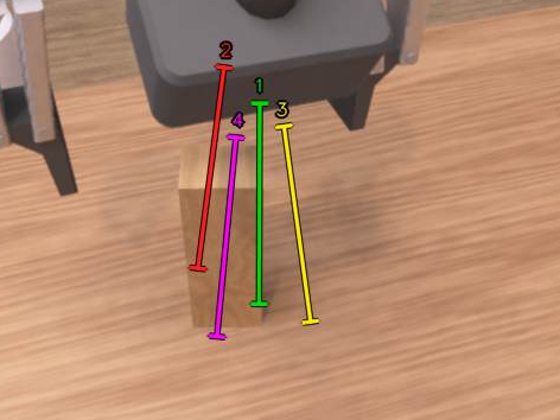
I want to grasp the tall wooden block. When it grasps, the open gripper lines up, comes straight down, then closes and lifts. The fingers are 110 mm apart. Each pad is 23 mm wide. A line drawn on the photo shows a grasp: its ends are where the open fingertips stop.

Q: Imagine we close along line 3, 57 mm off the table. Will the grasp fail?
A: Yes
